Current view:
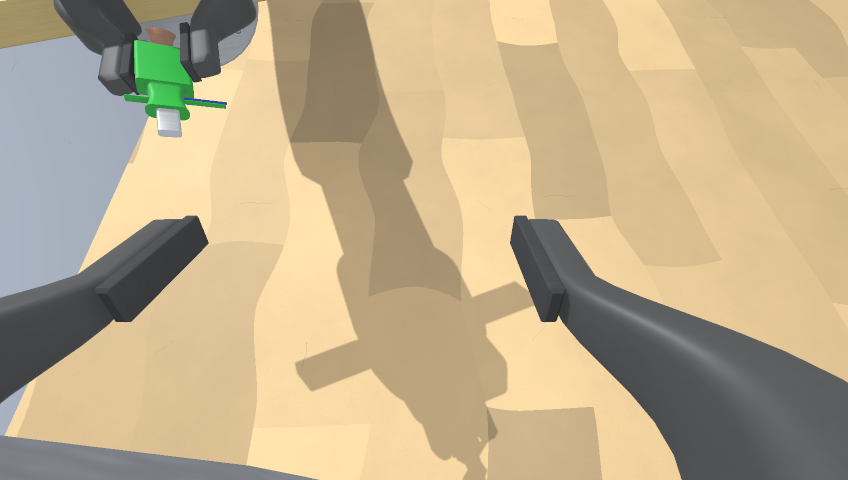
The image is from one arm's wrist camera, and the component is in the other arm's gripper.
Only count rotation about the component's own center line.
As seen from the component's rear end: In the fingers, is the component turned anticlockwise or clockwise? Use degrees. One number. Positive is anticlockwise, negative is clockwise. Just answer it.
26

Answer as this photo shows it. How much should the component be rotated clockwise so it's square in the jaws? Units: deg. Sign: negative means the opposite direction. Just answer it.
-26
